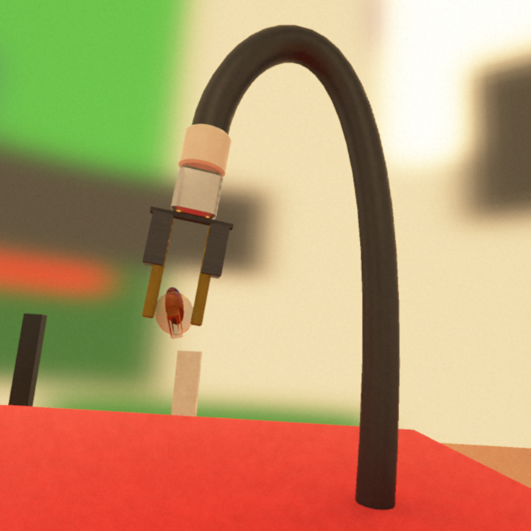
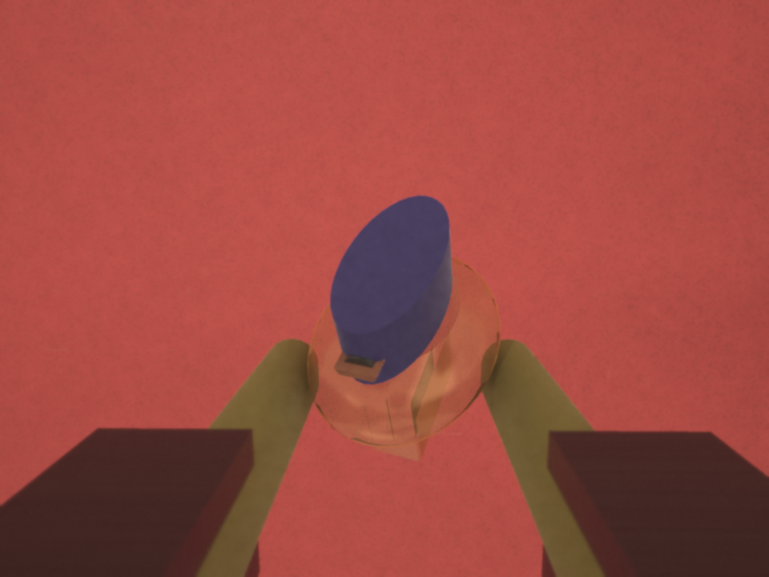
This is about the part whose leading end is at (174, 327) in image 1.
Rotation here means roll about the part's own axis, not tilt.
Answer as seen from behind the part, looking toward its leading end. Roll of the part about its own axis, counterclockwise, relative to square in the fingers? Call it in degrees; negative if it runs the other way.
-19.1
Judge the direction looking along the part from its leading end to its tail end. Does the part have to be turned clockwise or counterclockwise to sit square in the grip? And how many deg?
19.1 degrees clockwise
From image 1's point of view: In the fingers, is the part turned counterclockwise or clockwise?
Counterclockwise
